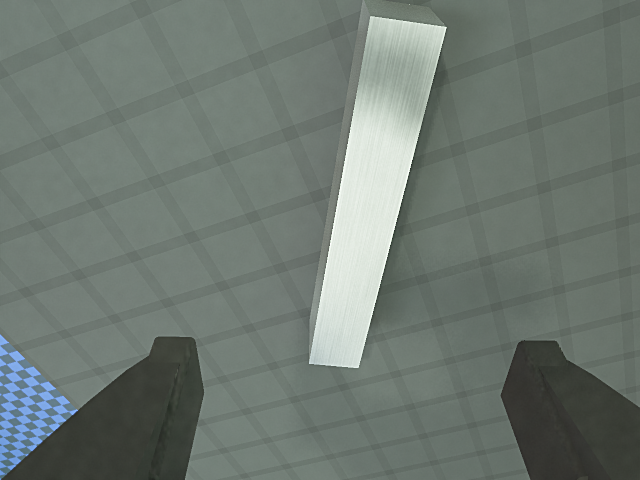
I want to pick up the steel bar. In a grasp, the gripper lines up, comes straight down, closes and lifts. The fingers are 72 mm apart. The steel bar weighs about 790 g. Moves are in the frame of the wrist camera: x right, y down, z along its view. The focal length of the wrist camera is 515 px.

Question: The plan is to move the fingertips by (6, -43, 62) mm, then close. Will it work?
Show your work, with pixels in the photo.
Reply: Open fingertips: (259, 202) and (462, 205)
Their height above the table: 33 mm
Way in: clear.
Between the pads: nothing. They close 3 mm short of it.
Answer: No.

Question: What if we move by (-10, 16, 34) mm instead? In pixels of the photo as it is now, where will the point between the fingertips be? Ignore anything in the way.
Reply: (313, 393)
